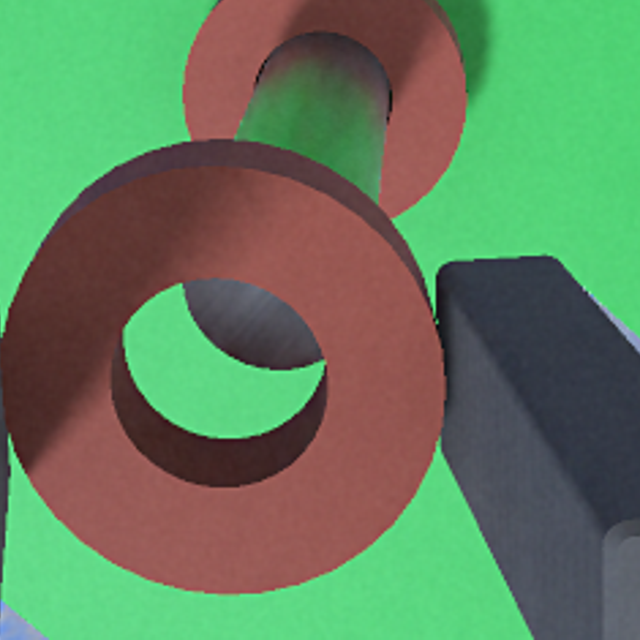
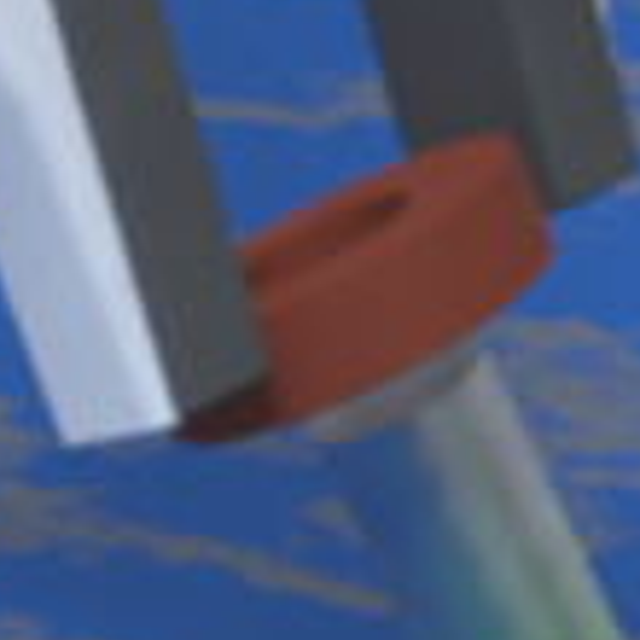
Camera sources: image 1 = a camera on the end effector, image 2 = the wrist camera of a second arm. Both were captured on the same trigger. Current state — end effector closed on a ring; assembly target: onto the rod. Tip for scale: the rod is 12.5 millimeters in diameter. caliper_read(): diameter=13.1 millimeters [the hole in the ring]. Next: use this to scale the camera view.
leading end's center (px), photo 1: (224,341)
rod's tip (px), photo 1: (274,282)
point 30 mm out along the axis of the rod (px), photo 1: (219,491)
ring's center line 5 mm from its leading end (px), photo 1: (220,368)
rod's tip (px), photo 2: (395,390)
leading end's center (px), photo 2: (359,343)
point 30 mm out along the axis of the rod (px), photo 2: (215,15)
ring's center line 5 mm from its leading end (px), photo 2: (330,279)
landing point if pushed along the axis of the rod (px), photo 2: (391,410)
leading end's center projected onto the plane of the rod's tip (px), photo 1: (234,310)

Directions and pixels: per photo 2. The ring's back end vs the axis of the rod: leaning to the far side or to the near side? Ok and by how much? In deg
far side, 5.0°

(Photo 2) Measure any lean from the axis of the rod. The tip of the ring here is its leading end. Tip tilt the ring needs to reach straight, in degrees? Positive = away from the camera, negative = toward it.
+5.0°

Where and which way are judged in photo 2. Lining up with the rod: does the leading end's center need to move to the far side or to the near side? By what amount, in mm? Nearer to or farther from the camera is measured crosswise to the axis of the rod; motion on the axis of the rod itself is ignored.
far side, 3.3 mm

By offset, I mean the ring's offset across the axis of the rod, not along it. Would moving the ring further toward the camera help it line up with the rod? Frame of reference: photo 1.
Yes

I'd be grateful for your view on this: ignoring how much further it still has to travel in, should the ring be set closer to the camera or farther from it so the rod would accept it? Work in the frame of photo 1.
closer

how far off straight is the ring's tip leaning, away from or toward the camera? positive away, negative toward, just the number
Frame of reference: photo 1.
+4.2°
